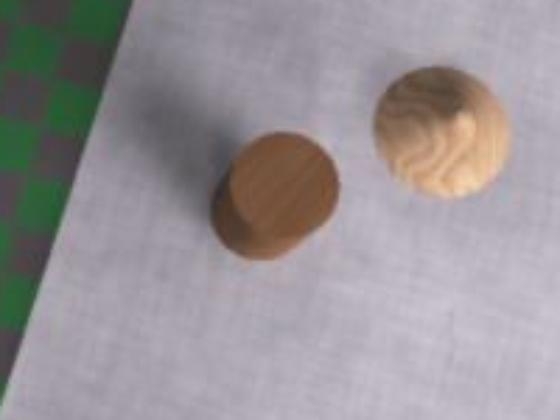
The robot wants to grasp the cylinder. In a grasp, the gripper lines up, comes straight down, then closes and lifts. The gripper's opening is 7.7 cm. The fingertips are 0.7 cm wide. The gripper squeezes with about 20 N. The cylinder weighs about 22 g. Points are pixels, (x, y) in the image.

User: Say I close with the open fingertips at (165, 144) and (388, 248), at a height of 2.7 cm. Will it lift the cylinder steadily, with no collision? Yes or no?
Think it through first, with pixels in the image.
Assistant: Way in: clear.
The fingers overlap it by 1.4 cm from their tips.
Width at the pads: 3.3 cm
Once gripped, the pads press on it head-on.
Weight: about 22 g
Center of mass: (271, 199), 0.0 cm horizontally from the middle of where it's gripped
The pads can hold that.
Answer: Yes
